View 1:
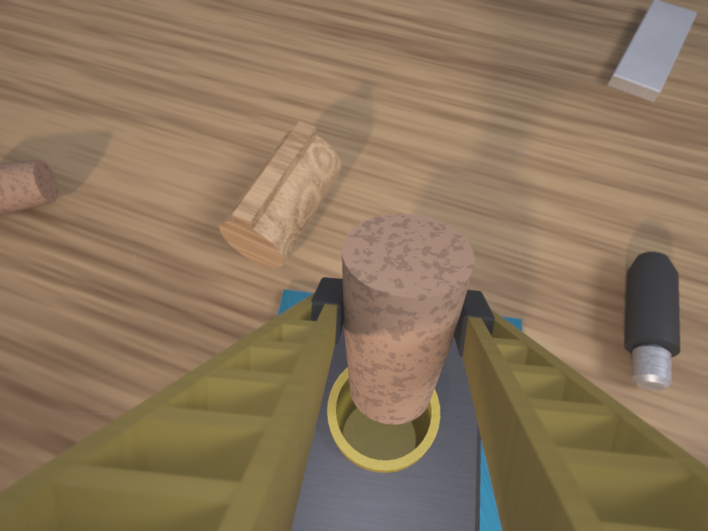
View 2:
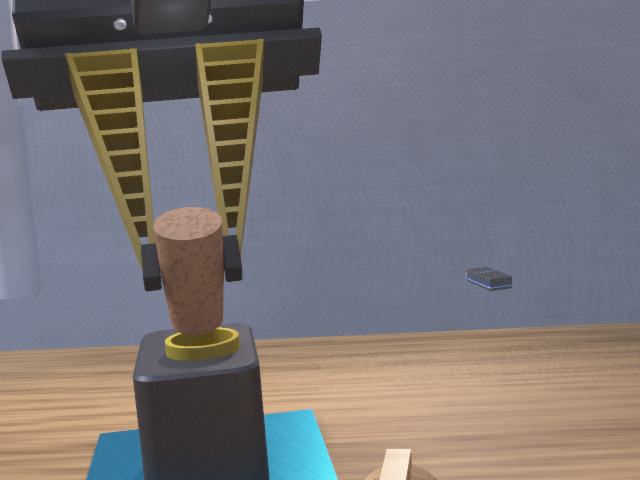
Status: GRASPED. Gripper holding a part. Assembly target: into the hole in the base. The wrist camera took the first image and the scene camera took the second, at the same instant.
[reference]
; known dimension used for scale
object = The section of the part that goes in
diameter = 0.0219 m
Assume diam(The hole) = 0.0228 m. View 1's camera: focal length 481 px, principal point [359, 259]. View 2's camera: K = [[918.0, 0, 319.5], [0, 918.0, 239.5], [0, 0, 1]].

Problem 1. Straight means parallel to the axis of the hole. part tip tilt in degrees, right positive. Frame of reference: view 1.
-2
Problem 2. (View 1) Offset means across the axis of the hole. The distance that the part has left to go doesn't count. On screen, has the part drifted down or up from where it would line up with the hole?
Up
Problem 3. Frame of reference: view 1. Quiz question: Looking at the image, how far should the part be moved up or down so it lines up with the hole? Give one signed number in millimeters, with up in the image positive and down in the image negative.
-3.2 mm
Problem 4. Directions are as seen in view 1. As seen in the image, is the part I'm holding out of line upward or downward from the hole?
upward
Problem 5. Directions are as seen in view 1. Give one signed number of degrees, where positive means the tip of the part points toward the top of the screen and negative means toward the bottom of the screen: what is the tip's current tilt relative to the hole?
-21
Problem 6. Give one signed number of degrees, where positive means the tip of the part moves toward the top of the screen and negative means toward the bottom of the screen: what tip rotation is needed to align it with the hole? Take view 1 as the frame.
21
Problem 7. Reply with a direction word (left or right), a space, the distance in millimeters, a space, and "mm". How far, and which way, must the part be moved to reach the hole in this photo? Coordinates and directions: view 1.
left 1.4 mm
